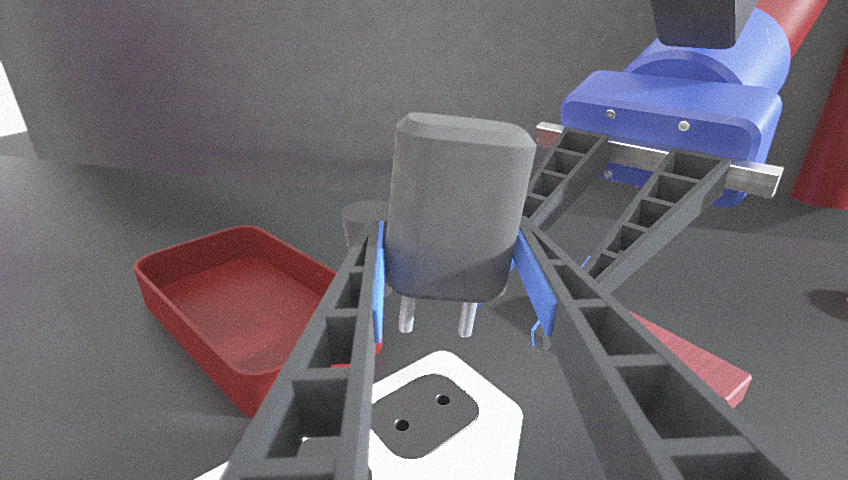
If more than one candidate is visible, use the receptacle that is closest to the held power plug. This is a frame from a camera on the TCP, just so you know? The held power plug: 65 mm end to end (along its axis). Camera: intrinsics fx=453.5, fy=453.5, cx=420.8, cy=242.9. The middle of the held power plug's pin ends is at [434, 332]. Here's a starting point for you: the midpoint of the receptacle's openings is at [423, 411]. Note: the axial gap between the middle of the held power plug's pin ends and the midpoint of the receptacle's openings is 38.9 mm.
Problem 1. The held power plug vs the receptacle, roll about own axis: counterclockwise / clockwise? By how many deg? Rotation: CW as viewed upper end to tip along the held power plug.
35.6° clockwise
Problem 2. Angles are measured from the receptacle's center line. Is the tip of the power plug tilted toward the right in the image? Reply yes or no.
no
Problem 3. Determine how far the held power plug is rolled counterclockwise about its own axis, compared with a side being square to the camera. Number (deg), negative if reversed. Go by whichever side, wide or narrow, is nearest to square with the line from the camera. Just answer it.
9.2
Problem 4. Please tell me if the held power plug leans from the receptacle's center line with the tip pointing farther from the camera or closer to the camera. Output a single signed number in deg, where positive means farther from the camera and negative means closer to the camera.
-4.1
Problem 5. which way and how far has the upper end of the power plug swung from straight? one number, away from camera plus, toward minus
+4.1°
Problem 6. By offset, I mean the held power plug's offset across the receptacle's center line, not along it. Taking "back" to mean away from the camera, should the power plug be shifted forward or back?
back
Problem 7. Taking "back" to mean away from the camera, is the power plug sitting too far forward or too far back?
too far forward
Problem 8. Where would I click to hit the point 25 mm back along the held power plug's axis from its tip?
[445, 261]
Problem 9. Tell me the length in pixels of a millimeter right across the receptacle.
2.7
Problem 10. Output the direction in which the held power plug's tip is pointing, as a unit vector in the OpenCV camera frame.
[-0.11, 0.92, 0.39]
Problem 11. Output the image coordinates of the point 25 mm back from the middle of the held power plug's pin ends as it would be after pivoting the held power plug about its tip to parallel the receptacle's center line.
[436, 263]
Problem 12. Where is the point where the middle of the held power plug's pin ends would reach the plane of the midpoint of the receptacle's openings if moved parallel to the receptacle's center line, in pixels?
[432, 419]
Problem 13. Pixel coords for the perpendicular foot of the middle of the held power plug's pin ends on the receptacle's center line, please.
[424, 324]
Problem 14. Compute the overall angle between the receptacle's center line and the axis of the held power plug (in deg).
7.4
